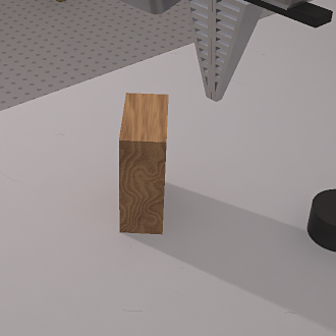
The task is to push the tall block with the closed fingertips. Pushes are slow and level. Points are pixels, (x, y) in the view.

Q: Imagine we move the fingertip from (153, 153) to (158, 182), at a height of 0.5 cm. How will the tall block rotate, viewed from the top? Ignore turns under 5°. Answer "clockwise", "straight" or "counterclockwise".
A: clockwise
